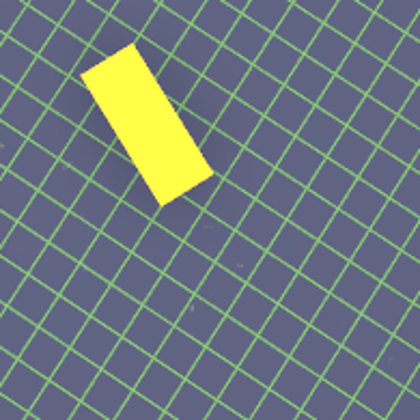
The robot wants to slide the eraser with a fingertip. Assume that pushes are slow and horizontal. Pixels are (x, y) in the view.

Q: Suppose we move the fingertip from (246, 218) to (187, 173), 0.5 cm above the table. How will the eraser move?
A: It slides along with almost no turn.
